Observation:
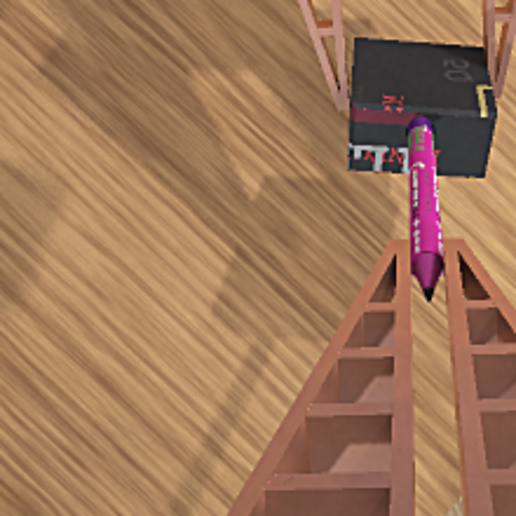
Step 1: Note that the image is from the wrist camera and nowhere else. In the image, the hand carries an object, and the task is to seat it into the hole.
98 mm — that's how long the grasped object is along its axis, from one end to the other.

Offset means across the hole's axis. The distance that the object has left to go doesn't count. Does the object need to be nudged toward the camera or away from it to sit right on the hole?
Away from it
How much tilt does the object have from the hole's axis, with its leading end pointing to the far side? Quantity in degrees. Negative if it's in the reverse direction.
15
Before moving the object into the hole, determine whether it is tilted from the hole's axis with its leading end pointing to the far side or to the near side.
far side
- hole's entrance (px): (420, 132)
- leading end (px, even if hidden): (420, 126)
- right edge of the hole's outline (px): (435, 130)
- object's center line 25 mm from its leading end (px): (421, 157)
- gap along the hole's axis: 3 mm
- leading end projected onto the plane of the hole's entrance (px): (419, 119)
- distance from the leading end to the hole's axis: 5 mm
